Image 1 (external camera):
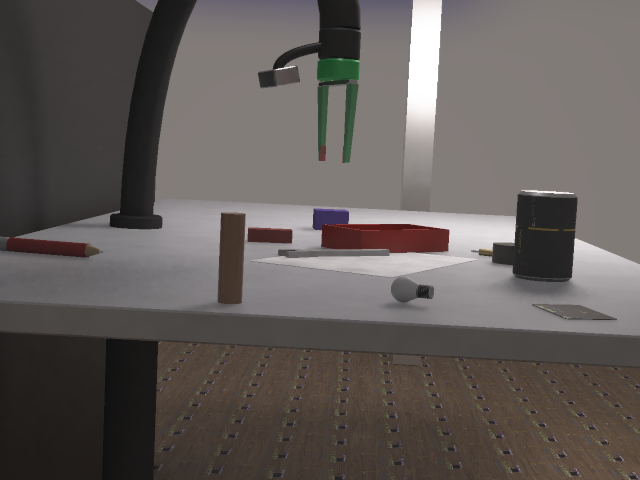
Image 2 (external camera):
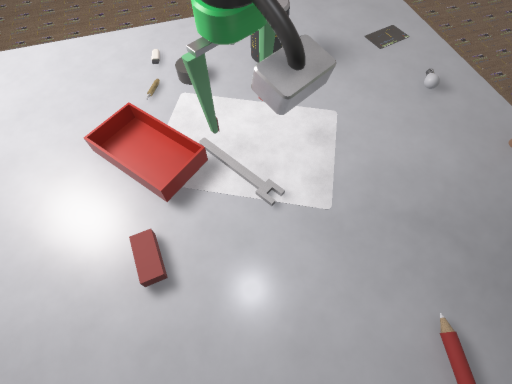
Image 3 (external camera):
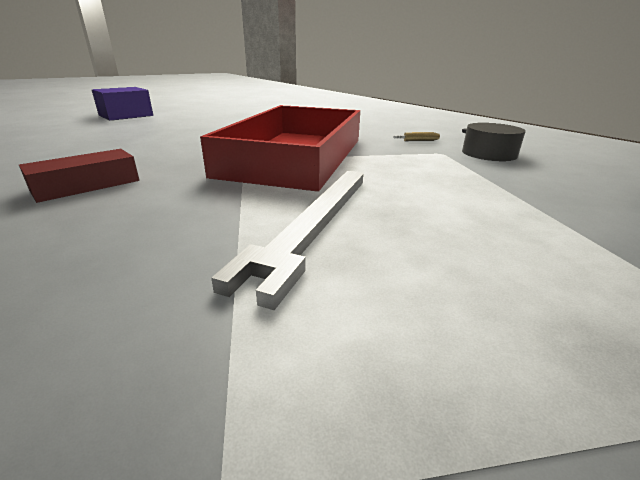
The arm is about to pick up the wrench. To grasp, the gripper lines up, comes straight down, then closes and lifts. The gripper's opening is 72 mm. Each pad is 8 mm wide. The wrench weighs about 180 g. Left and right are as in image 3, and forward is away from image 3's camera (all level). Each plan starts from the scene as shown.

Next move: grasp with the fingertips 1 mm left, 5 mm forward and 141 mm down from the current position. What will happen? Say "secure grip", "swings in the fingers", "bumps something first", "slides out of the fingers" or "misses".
bumps something first

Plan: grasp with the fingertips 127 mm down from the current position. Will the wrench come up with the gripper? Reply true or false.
true

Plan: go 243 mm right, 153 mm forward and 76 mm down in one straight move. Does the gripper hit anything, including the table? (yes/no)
no
